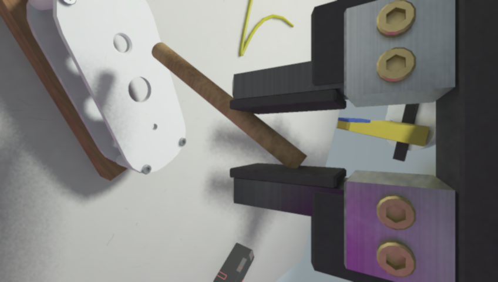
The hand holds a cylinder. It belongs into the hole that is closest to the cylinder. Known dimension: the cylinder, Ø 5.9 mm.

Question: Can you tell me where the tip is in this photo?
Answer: (159, 50)

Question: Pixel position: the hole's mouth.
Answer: (122, 44)

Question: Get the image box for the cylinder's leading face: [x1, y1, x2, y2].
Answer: [151, 42, 166, 58]

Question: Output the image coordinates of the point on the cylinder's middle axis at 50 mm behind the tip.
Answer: (272, 141)

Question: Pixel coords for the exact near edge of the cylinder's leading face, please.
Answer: (151, 50)

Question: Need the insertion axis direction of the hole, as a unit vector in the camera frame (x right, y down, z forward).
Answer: [-0.87, -0.19, 0.45]

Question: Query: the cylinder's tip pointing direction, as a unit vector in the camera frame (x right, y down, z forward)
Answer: [-0.74, -0.62, 0.26]

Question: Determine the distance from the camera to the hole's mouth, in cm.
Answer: 10.2 cm

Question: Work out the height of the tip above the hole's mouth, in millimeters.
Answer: 17.7 mm

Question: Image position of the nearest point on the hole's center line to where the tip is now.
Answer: (155, 44)

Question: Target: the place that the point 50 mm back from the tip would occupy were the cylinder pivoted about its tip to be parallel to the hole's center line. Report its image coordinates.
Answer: (302, 54)

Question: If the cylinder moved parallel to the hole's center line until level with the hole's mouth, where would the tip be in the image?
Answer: (126, 49)

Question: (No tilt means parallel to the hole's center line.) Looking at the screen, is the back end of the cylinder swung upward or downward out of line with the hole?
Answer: downward

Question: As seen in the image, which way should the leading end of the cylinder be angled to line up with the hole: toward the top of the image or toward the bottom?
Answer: bottom

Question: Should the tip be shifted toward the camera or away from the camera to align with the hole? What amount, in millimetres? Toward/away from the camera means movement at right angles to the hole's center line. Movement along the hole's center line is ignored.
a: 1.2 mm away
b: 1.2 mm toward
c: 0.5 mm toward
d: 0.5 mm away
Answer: b
